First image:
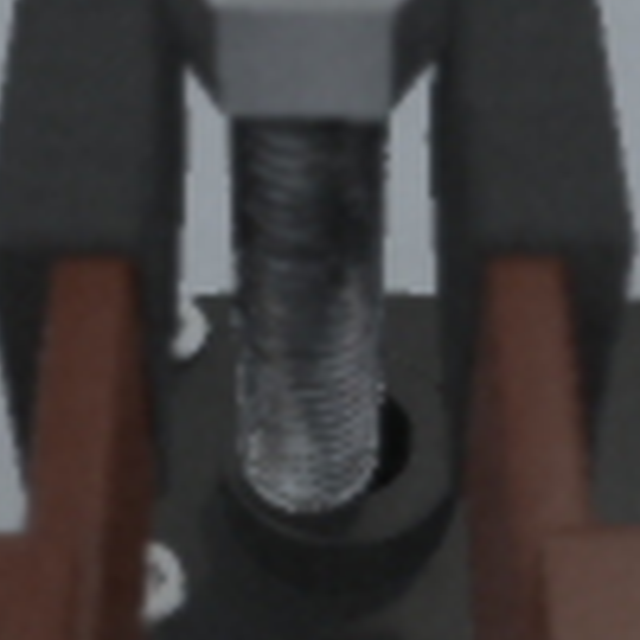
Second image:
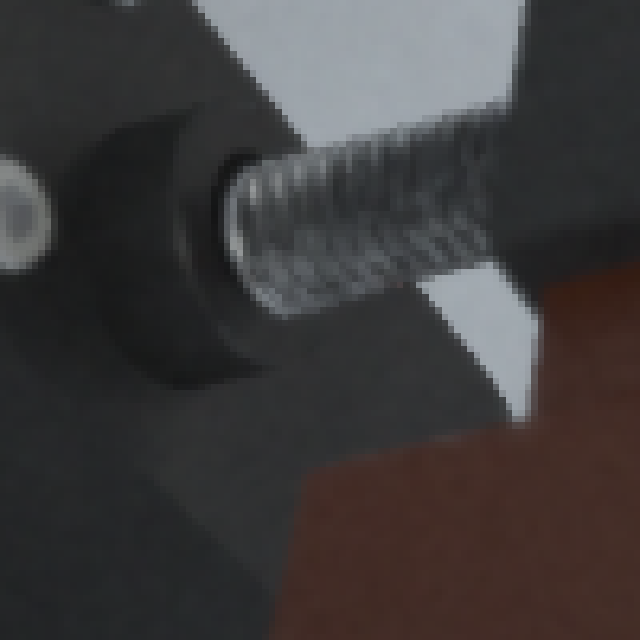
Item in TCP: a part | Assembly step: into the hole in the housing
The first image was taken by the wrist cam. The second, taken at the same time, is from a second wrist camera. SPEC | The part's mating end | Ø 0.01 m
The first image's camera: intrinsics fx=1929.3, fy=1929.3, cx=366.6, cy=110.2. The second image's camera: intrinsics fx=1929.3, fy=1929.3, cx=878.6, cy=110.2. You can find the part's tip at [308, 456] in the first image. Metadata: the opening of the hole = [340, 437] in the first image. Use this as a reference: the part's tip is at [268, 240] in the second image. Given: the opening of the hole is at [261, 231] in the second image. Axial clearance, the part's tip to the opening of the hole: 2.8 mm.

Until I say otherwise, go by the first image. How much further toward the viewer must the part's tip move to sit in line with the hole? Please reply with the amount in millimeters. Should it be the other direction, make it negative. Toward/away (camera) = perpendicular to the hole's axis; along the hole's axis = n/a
-3.7
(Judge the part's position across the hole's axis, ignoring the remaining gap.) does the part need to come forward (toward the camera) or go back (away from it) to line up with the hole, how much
back, 3.7 mm
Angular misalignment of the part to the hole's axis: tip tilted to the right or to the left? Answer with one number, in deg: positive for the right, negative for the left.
0
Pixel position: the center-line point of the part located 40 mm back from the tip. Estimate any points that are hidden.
[308, 62]
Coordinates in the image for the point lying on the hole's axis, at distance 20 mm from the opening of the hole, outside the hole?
[344, 266]
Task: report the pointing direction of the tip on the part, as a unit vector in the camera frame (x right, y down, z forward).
[-0.02, 0.70, 0.71]
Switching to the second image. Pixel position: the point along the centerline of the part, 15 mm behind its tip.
[481, 184]
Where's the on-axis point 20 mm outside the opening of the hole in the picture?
[536, 158]
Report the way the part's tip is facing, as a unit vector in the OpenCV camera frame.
[-0.94, 0.24, 0.22]
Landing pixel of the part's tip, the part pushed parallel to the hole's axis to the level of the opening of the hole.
[229, 251]
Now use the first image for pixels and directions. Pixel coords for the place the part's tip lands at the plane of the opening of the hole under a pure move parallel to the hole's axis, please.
[308, 478]
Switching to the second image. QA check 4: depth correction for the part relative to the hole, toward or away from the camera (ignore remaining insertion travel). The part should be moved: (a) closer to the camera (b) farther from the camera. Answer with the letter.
b
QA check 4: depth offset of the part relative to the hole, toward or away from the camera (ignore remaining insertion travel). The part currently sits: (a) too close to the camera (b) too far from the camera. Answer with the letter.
a
